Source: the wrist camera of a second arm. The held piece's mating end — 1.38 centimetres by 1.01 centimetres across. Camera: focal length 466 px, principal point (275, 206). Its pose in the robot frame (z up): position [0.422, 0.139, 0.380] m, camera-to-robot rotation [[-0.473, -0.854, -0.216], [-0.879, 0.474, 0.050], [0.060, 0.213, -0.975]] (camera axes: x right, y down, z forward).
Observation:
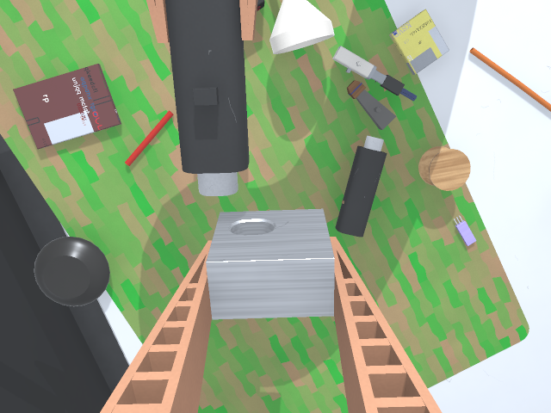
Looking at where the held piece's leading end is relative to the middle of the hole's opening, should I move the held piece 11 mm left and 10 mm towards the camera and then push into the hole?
No. That move goes the wrong way. Tilt the held piece's tail end 2.4 deg towards the camera, pivoting on its tip. Move the held piece 11 mm right and 10 mm towards the camera. Then slide it straight in.
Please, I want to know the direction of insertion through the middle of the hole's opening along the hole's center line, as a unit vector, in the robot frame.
[-0.89, 0.42, -0.18]
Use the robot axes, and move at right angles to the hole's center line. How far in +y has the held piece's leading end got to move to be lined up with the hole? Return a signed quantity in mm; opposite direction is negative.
-9
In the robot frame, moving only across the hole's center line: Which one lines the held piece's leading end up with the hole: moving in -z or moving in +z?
+z
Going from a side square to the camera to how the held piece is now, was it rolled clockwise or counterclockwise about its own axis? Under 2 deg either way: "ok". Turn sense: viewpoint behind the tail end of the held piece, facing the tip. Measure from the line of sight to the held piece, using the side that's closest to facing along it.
clockwise
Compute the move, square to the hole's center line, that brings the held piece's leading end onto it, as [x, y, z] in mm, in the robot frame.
[-6.4, -9.2, 9.9]
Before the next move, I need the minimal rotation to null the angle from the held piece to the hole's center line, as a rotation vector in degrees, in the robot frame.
[-1, -2, 1]
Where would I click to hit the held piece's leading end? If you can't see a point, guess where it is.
(218, 191)
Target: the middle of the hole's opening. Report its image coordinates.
(252, 226)
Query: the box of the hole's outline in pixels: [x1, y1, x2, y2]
[230, 219, 273, 234]
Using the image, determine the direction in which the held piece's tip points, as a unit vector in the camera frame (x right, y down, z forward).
[0.03, 0.94, 0.35]
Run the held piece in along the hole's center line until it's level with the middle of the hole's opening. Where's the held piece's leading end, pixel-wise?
(220, 216)
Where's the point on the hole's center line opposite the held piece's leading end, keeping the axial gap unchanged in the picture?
(250, 200)
